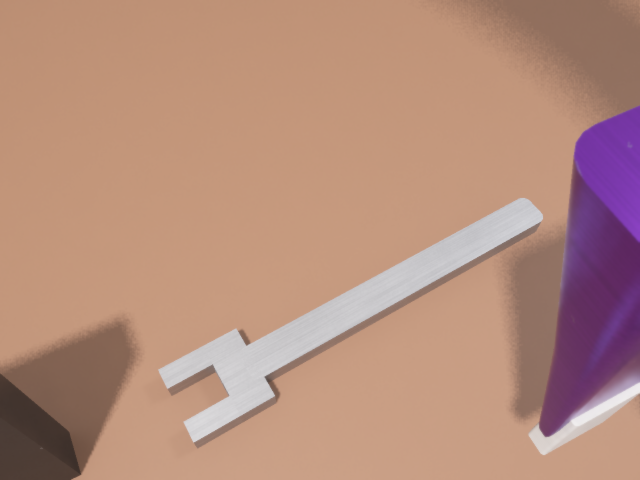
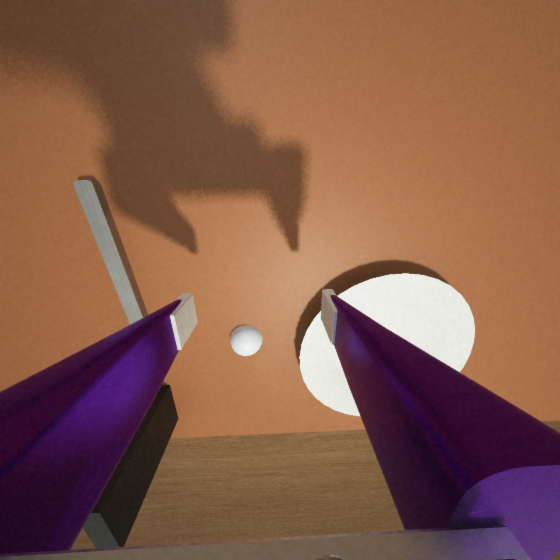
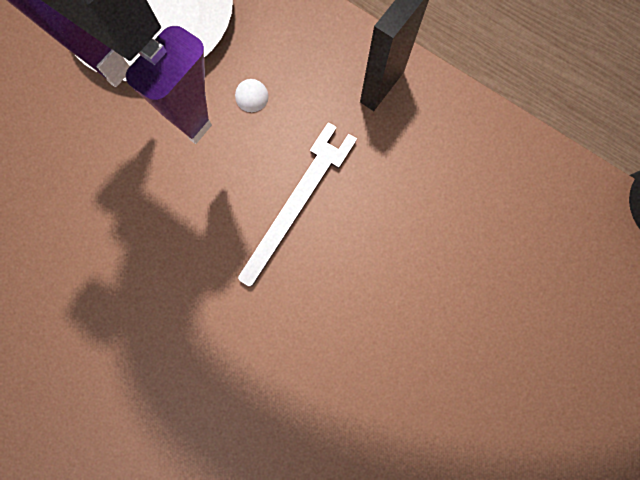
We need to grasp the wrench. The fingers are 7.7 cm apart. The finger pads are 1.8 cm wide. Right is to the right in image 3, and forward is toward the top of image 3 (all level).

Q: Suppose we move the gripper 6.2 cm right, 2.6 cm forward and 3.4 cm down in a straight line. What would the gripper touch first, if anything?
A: Nothing
